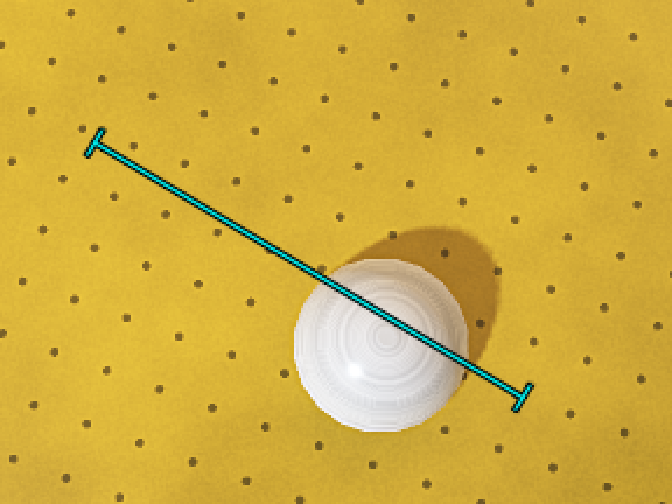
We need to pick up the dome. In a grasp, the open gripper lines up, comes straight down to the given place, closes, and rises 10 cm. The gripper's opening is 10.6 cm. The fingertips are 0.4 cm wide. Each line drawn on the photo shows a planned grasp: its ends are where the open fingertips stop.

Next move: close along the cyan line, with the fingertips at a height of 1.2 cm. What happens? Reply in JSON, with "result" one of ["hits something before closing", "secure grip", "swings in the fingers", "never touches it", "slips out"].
{"result": "slips out"}
